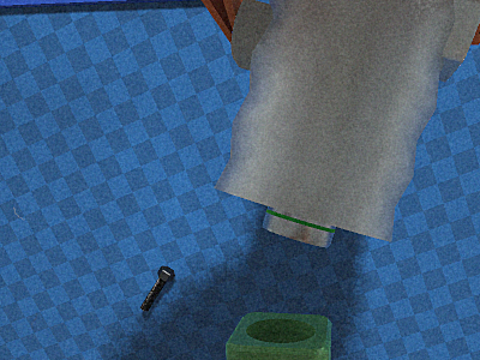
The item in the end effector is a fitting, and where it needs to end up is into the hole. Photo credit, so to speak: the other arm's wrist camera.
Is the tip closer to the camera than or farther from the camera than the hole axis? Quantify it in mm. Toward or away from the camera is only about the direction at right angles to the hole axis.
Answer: 1.3 mm farther
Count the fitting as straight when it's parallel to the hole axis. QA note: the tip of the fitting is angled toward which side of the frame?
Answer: Left
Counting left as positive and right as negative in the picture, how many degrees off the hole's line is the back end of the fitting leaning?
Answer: -16°
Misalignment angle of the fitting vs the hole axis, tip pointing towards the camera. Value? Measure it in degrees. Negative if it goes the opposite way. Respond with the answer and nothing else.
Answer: 5
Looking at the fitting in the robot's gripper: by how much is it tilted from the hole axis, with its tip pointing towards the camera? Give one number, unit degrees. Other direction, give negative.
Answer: 5
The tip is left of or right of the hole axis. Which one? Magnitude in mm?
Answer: 3.5 mm right
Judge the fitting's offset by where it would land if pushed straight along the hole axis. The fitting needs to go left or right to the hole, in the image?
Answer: Left
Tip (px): (295, 237)
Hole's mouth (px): (280, 330)
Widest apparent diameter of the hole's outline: 69 px
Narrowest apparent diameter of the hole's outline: 24 px
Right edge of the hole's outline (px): (315, 330)
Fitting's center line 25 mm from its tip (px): (325, 139)
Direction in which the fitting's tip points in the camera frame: [-0.29, 0.95, 0.12]
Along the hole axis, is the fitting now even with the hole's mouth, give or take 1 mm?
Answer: No
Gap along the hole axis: 24.1 mm
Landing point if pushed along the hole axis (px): (294, 328)
